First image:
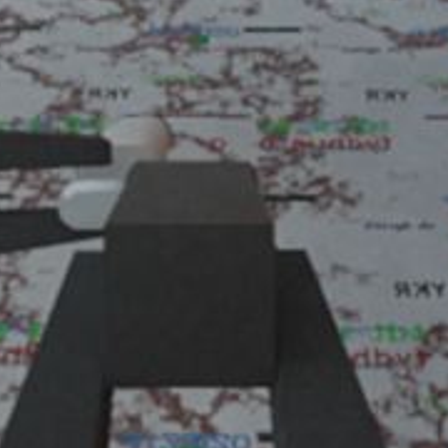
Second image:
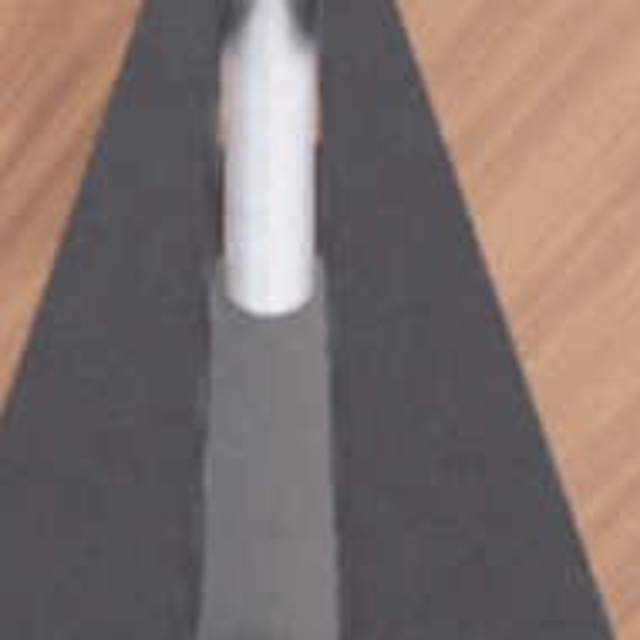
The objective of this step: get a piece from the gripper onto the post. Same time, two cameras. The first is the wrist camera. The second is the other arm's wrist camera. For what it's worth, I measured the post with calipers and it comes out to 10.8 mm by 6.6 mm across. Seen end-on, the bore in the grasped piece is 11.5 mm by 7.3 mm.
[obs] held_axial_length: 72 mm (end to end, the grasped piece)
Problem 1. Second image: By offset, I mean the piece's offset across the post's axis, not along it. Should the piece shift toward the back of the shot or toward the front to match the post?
Toward the front

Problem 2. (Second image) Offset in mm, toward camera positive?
-12.8 mm
